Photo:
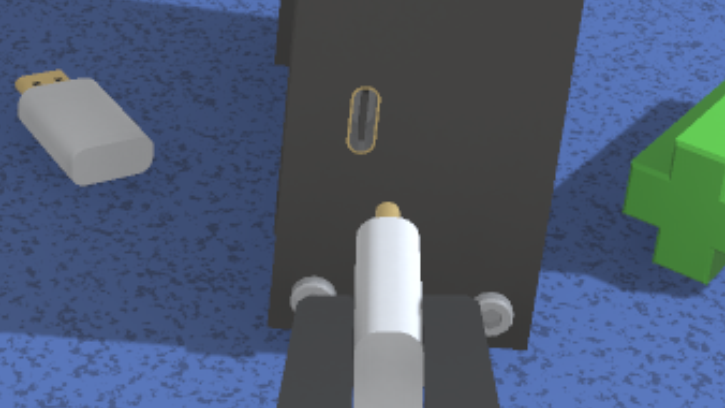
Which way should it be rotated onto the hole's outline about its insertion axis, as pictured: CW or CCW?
CW

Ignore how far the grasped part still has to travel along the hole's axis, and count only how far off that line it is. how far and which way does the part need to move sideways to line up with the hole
2.9 mm left

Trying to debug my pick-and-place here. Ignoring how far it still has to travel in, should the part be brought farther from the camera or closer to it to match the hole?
Farther

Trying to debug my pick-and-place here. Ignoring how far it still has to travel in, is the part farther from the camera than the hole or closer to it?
Closer

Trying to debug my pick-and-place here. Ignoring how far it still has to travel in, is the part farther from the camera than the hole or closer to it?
Closer
